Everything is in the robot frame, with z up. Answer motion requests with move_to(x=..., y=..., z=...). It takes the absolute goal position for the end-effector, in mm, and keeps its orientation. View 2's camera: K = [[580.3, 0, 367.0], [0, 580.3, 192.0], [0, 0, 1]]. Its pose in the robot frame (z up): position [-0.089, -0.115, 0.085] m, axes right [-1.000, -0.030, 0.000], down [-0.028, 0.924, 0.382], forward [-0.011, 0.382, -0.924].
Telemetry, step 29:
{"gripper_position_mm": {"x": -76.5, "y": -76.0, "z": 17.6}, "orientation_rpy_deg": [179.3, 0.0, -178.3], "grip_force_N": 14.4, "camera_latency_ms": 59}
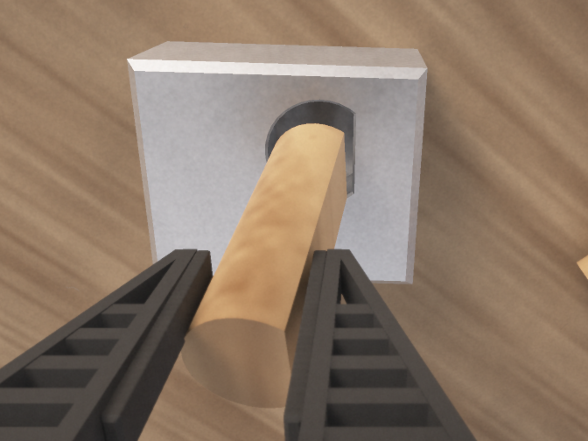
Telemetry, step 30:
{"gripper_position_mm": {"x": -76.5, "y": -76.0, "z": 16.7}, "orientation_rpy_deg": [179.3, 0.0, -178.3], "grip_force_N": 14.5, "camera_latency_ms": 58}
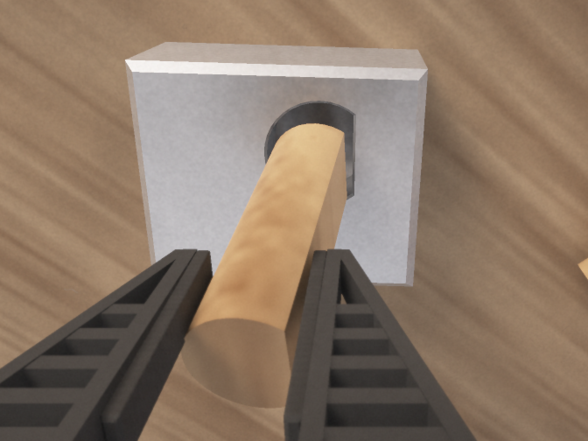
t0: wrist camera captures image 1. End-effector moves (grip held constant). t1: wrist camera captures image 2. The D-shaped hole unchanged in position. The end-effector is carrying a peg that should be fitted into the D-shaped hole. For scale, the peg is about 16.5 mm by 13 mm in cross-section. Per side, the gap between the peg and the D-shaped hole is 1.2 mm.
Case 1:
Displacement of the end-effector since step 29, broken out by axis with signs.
{"x": 0.0, "y": 0.0, "z": -0.9}

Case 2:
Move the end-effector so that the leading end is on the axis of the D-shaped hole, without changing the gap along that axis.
move_to(x=-76.5, y=-77.0, z=16.7)

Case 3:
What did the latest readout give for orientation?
[179.3, 0.0, -178.3]
